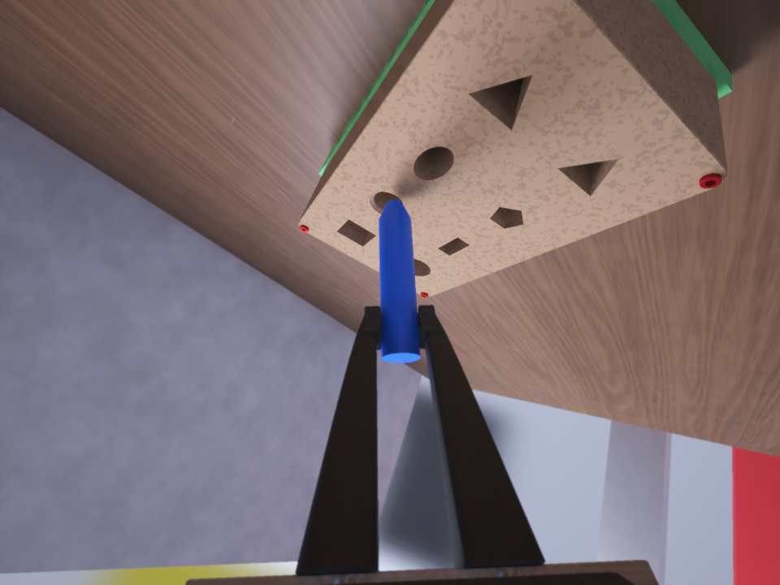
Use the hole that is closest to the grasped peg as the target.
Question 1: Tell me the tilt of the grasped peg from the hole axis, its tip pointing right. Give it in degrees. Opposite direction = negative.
-18
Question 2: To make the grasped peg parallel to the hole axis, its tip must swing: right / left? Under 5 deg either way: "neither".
Right
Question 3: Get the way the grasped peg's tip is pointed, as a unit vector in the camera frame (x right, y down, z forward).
[-0.03, -0.90, 0.42]
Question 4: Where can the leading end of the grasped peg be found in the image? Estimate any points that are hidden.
(394, 205)
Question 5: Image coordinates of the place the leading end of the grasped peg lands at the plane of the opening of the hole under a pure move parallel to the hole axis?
(397, 197)
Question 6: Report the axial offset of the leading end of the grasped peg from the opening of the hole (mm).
5.5
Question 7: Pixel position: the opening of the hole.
(387, 205)
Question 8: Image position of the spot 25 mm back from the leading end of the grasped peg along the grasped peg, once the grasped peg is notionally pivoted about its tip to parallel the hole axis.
(380, 243)
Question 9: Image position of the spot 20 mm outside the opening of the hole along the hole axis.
(376, 233)
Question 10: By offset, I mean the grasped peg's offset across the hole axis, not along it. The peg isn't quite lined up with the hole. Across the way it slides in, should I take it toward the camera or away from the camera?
away
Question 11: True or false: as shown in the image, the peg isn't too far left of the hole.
True
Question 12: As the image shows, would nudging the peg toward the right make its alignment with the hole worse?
Yes
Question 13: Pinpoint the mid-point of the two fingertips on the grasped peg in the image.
(399, 315)
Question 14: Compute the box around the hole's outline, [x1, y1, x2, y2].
[372, 194, 402, 215]
